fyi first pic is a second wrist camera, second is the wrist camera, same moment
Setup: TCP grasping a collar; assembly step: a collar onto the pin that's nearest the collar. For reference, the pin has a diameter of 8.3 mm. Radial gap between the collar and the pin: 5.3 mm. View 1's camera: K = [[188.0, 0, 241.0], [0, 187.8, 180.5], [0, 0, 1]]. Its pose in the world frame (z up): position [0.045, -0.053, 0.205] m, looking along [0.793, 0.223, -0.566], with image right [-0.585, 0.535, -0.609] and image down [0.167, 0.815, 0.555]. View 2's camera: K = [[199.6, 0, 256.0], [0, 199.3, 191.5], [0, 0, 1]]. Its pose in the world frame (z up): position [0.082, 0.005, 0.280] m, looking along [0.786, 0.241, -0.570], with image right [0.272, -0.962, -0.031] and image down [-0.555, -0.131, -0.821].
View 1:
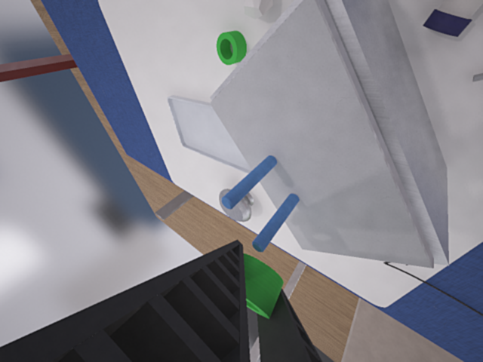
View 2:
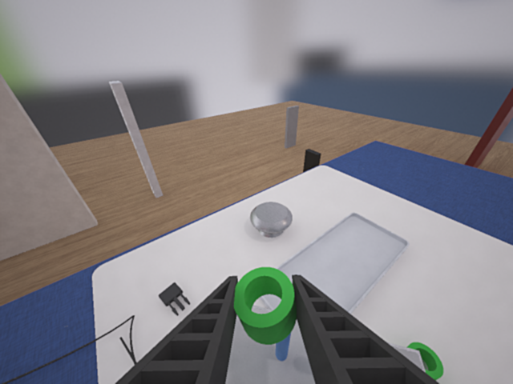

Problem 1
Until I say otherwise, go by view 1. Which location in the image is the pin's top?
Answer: (256, 248)

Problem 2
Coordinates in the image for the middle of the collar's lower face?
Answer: (258, 268)

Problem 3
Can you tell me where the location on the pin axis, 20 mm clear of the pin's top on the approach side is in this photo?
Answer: (235, 277)

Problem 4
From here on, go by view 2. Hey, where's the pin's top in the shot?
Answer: (284, 321)

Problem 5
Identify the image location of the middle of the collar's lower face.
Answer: (268, 311)

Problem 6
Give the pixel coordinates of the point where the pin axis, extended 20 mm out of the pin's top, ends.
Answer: (287, 303)

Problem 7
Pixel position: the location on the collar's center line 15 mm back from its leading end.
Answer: (263, 296)

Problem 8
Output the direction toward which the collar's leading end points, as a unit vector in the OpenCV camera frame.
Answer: [0.18, 0.82, 0.53]

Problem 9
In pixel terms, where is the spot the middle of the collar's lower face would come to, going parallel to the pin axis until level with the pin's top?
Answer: (268, 317)

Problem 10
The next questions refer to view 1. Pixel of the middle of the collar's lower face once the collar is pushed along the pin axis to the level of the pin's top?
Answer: (264, 259)

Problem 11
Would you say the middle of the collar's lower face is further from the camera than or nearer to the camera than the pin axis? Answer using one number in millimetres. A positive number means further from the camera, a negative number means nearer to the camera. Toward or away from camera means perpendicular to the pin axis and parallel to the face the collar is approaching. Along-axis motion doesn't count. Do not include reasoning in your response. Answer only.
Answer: 5.4

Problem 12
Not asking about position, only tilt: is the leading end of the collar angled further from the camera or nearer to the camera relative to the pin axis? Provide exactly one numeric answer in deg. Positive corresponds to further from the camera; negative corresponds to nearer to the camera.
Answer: -5

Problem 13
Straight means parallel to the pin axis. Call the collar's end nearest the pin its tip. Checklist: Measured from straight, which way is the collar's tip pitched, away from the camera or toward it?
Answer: The tip is pitched 5° toward the camera.

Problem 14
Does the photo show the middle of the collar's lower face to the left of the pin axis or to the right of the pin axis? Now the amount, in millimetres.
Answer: Right, 7.4 mm

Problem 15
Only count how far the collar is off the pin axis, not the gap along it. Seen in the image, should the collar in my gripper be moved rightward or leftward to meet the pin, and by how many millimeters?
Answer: Leftward, 7.4 mm

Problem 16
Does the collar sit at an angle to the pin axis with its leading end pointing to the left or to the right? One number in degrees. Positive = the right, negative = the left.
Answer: -8

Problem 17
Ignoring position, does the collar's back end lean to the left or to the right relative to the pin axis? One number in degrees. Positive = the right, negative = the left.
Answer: 8

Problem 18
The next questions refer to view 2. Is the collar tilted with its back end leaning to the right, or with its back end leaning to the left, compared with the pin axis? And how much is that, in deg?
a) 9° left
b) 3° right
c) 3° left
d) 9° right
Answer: a

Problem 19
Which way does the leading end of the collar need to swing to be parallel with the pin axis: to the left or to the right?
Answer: Left

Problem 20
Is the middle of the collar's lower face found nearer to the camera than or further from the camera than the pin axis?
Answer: Further

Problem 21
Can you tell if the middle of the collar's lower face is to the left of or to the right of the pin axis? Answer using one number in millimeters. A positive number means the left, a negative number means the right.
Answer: 9.1

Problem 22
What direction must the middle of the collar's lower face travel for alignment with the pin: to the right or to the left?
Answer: Right
